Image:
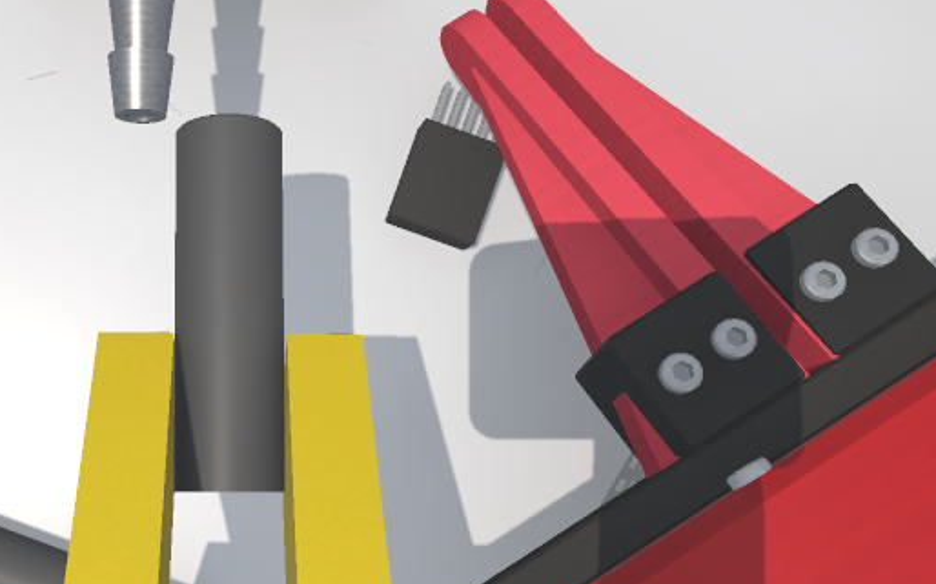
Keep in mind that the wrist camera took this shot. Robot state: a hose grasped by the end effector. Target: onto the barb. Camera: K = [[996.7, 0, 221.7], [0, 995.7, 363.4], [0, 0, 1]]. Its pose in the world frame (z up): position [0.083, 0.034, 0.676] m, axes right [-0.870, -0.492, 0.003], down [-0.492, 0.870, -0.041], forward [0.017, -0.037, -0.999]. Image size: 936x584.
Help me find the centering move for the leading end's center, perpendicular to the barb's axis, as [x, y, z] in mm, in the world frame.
[9.2, 5.1, -0.2]
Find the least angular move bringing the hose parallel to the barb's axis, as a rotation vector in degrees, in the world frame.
[-4, -2, 0]
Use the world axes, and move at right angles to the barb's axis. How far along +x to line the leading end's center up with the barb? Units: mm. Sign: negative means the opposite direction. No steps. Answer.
9.2
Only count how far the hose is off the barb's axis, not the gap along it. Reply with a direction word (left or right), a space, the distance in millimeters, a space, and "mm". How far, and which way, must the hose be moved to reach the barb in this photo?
left 10.5 mm
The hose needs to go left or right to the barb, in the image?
Left
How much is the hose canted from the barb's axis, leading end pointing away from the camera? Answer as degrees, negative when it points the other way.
5
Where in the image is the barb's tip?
(140,116)
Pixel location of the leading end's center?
(229,132)
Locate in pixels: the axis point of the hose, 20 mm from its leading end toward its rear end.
(229,299)
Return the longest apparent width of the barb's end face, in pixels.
52
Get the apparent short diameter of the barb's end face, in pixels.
15
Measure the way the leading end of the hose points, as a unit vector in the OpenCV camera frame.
[0.00, -0.99, 0.13]
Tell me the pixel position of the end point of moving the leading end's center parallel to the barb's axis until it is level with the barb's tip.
(229,116)
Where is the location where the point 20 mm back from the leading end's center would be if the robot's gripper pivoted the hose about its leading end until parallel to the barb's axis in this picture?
(227,301)
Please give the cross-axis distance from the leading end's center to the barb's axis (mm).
10.5
